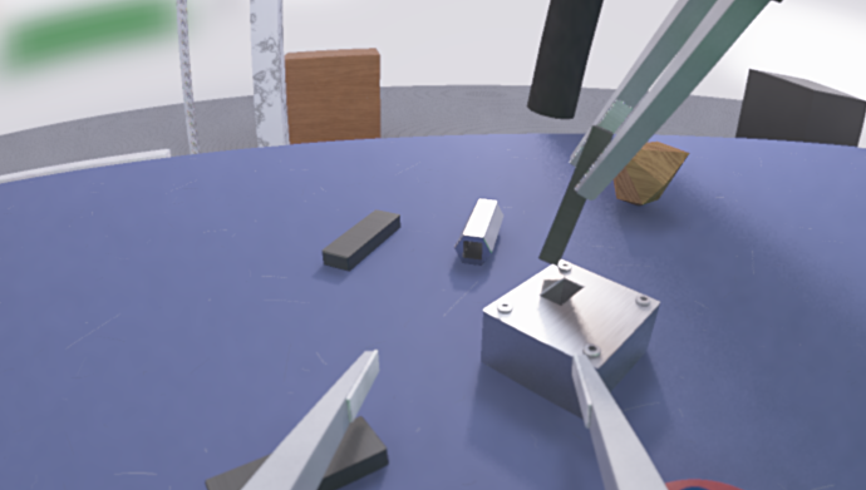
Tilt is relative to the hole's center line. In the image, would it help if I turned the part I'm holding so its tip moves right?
Yes
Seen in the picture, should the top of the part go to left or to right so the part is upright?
left
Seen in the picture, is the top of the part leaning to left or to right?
right
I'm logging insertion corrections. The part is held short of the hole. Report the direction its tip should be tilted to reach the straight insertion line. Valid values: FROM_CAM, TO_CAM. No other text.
FROM_CAM
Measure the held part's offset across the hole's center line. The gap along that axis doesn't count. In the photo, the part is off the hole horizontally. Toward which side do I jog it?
The right side
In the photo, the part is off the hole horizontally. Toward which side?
The left side
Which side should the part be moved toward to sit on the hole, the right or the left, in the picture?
right
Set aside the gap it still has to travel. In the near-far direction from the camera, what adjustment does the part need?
Move it nearer the camera.
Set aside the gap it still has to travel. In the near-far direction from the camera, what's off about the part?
It's too far from the camera.
